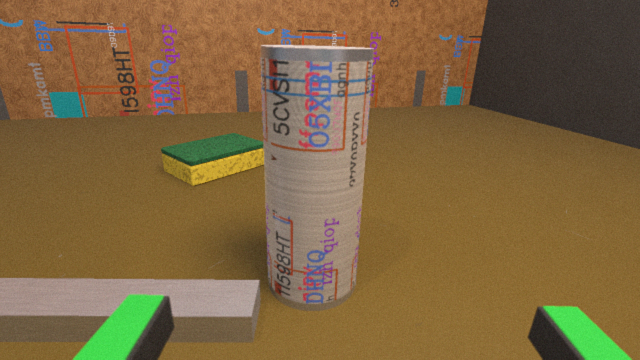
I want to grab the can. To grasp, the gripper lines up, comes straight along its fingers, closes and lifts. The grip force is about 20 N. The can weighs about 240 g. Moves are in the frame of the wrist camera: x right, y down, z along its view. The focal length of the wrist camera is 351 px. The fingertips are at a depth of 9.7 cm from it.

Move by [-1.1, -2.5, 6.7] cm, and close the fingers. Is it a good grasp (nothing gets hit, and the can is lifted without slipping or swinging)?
No
